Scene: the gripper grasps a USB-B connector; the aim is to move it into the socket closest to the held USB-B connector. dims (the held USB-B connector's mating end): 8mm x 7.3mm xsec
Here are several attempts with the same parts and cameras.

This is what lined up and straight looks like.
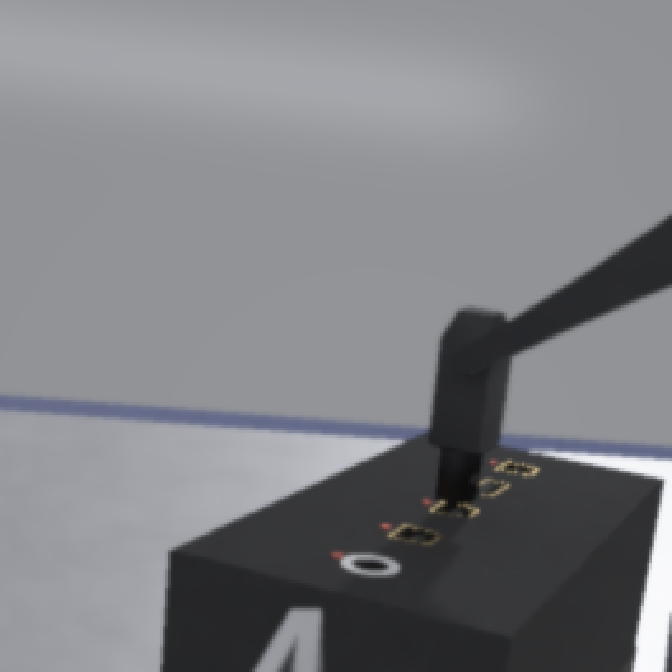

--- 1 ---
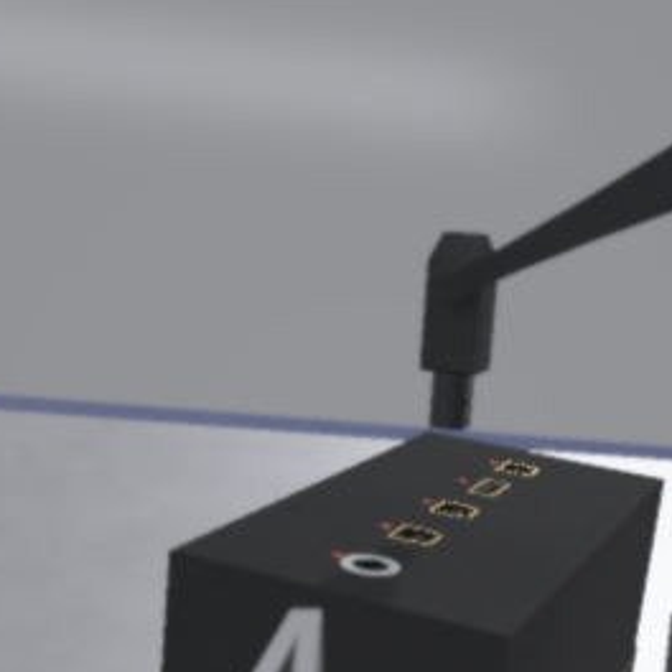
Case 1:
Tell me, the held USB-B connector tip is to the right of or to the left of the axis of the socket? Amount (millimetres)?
3.3 mm left
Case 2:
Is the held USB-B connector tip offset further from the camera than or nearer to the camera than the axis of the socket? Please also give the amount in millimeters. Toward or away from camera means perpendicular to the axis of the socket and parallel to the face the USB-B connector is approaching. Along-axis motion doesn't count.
1.5 mm further
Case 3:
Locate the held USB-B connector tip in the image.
(450, 427)
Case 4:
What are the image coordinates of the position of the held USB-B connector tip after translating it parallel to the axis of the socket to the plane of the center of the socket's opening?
(440, 505)
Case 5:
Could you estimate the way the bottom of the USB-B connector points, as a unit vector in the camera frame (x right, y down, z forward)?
[-0.07, 0.98, 0.21]
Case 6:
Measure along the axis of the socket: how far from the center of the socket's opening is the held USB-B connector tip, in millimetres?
17.6 mm

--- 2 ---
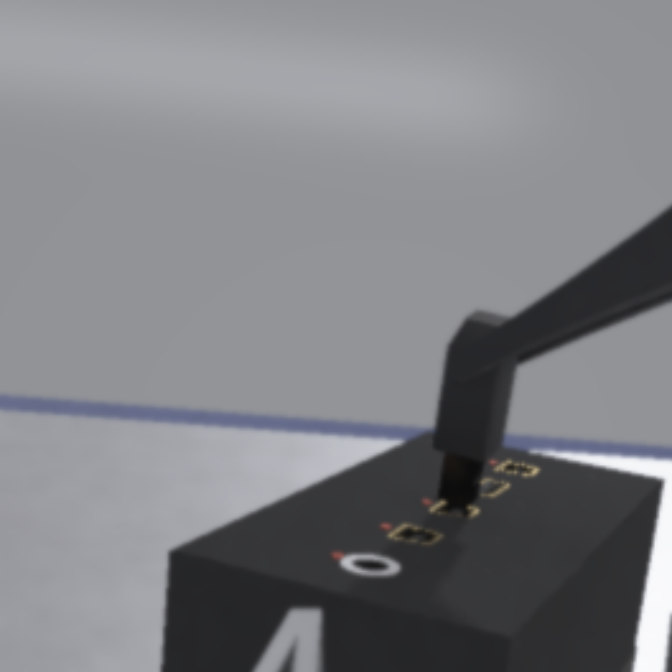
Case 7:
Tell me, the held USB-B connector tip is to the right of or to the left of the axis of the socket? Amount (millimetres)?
0.3 mm right
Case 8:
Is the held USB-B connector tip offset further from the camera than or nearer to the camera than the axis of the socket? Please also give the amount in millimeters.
2.4 mm further
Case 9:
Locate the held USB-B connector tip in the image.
(458, 498)
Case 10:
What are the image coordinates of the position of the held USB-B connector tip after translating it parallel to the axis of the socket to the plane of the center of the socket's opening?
(457, 507)
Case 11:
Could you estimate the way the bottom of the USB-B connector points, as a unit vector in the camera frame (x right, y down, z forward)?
[-0.12, 0.91, 0.40]
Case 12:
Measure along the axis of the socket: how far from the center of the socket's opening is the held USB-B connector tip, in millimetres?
2.0 mm

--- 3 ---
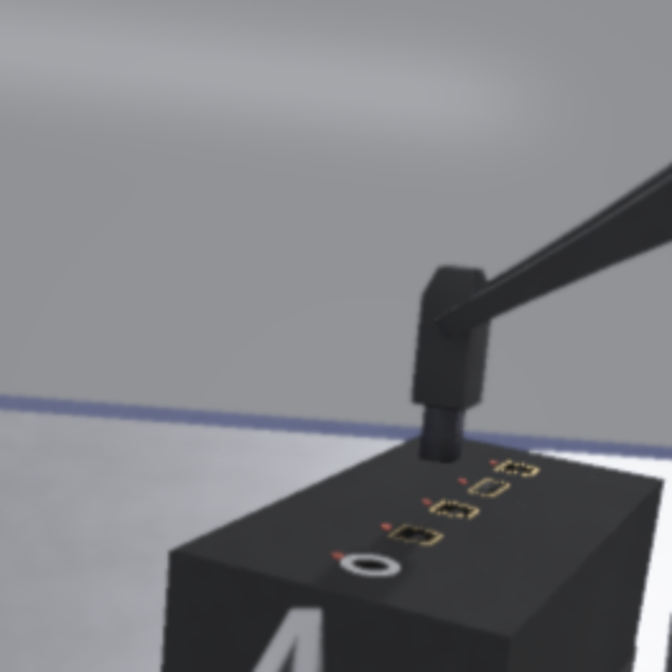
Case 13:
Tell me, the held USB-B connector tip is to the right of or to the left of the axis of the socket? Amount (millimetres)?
4.6 mm left
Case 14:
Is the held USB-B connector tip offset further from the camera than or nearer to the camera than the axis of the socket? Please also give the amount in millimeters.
1.3 mm further
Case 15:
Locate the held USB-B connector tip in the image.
(440, 458)
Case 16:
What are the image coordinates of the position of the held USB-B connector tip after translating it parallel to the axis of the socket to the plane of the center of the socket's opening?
(434, 505)
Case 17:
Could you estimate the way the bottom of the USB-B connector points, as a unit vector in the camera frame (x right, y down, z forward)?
[-0.09, 0.96, 0.25]
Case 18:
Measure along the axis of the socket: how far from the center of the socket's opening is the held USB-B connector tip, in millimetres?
10.5 mm

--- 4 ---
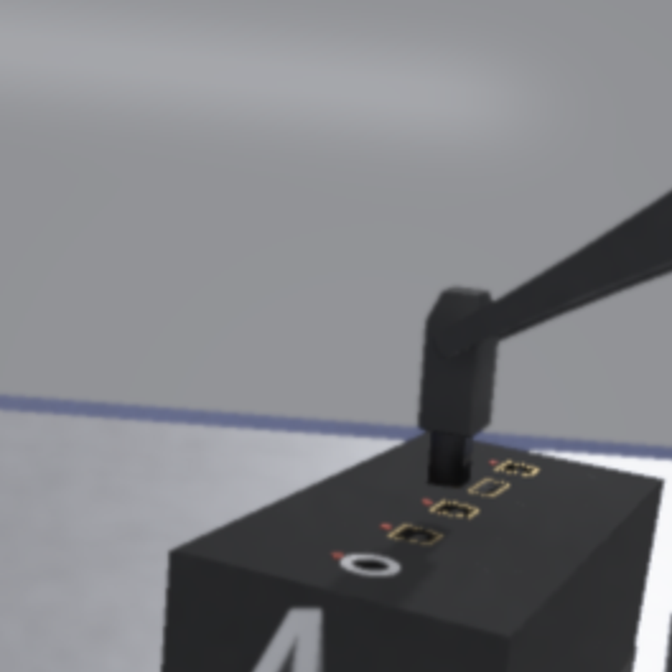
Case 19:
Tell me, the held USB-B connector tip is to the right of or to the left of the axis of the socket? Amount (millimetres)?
2.0 mm left
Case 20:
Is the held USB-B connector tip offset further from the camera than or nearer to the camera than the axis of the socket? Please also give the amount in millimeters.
3.2 mm nearer
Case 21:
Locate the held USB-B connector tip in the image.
(449, 482)
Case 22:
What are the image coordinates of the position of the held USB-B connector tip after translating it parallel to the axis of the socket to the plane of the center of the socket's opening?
(445, 512)
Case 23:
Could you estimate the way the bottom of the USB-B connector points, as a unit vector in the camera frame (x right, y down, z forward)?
[-0.06, 0.95, 0.30]
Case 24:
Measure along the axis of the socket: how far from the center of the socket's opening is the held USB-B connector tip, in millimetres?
6.7 mm

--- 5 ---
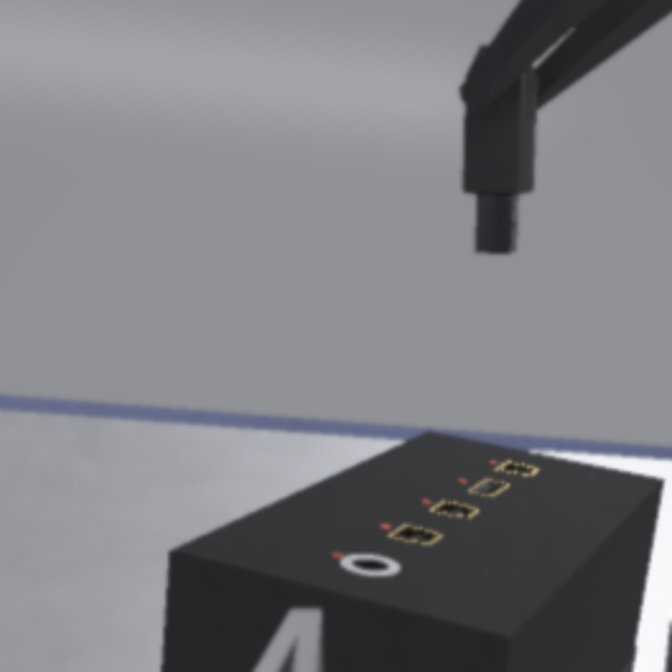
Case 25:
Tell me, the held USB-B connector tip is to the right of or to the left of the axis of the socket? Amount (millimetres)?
1.5 mm right
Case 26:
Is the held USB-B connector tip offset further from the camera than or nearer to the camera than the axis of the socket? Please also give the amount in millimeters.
5.7 mm further
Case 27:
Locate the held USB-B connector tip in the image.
(496, 252)
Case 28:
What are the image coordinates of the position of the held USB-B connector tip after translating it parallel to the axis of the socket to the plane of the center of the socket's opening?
(463, 503)
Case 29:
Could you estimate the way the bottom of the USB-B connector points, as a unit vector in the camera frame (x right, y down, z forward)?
[0.00, 0.96, 0.27]
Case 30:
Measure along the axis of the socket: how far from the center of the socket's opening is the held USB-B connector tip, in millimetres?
54.6 mm

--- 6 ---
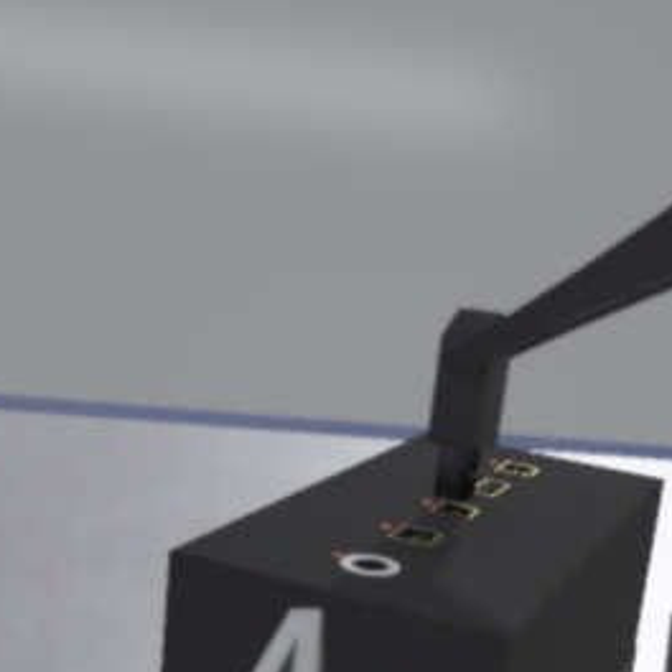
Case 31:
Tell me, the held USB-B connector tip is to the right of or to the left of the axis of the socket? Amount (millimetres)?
0.6 mm left
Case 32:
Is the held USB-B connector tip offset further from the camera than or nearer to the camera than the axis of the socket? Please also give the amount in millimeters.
4.1 mm further
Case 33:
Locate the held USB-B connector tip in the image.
(454, 496)
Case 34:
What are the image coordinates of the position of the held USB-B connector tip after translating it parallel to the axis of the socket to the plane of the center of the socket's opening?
(453, 504)
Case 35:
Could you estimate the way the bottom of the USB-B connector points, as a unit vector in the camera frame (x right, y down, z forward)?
[-0.13, 0.97, 0.21]
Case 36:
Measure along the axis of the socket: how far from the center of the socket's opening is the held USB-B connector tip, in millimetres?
1.7 mm

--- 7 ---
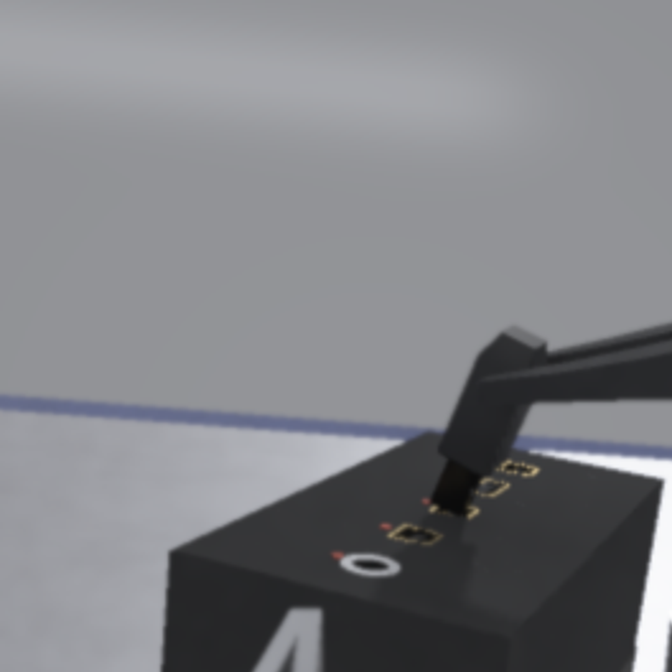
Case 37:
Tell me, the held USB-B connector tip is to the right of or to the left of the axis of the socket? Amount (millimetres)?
1.3 mm left
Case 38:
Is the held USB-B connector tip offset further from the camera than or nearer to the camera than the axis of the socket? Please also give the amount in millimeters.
1.8 mm nearer
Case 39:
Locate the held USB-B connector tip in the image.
(449, 505)
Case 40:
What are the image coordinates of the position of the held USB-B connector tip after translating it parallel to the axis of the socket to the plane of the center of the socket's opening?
(449, 511)
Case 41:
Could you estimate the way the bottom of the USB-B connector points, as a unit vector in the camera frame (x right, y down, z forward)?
[-0.34, 0.84, 0.42]
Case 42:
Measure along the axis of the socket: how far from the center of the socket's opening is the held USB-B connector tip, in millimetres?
1.3 mm
